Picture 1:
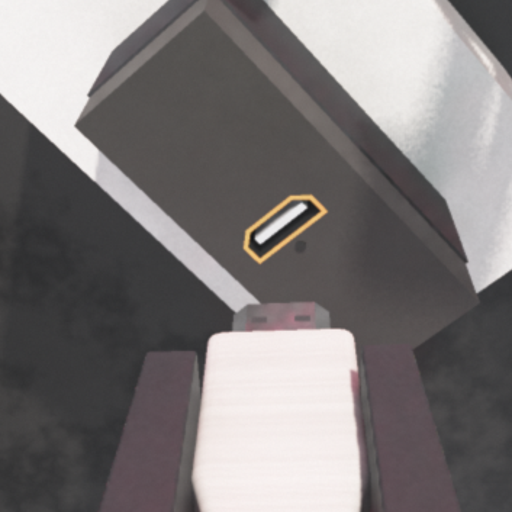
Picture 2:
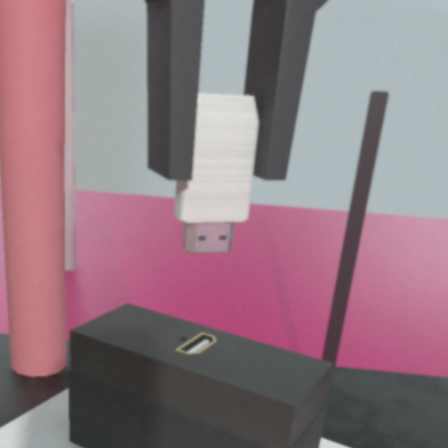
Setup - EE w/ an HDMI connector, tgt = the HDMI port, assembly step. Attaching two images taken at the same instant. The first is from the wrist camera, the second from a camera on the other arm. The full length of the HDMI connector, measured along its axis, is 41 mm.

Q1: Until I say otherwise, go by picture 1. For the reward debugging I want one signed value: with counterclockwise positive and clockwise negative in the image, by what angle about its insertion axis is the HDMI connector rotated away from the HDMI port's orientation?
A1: -39°
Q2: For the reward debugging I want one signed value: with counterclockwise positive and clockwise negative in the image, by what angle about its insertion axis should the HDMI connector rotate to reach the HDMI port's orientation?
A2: 39°
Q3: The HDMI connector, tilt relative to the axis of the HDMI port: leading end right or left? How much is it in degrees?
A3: 0°
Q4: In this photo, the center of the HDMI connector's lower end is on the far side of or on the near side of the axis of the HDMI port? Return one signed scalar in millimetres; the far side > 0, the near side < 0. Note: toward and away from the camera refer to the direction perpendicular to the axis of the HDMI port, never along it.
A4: -1.5
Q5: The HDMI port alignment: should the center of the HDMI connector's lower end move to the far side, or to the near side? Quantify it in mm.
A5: far side, 1.5 mm
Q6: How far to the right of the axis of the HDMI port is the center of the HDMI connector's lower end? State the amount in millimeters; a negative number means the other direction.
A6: 0.1
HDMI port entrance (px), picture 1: [280, 225]
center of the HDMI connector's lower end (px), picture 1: [281, 315]
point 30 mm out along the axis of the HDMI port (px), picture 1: [280, 324]
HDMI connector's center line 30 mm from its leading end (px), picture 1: [281, 464]
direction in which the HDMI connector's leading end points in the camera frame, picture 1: [0.00, -0.39, 0.92]
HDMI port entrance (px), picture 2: [198, 343]
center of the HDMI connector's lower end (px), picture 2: [208, 250]
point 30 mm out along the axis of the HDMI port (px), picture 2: [206, 248]
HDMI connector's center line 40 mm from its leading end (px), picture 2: [221, 97]
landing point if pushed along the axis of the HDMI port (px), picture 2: [199, 346]
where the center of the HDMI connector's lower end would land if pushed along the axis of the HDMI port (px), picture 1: [281, 218]
